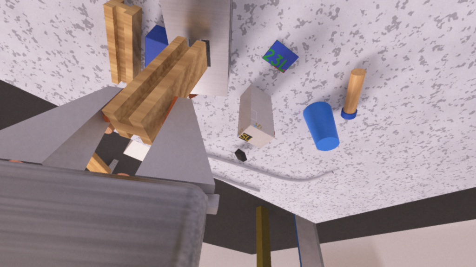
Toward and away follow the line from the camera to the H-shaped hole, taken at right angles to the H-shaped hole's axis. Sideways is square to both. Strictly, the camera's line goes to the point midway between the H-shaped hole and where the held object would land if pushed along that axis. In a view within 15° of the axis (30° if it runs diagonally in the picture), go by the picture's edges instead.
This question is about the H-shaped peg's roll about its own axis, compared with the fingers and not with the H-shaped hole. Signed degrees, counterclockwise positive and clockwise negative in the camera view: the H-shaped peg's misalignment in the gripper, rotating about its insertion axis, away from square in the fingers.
5.6°
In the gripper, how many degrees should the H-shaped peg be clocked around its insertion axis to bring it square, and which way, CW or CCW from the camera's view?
5.6° CW
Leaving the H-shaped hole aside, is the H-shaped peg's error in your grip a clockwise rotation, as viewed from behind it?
No
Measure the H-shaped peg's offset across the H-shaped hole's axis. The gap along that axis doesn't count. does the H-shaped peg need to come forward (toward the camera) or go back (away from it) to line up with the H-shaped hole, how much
back, 4.5 mm
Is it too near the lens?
Yes
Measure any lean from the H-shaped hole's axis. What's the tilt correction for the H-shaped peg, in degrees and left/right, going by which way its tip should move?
10.0° left
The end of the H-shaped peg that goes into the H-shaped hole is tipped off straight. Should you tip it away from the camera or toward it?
away
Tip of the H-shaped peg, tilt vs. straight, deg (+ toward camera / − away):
11.3°
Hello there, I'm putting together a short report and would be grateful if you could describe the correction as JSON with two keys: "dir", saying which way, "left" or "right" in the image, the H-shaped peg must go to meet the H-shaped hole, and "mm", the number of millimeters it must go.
{"dir": "right", "mm": 2.4}
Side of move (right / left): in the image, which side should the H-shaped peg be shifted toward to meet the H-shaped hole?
Right
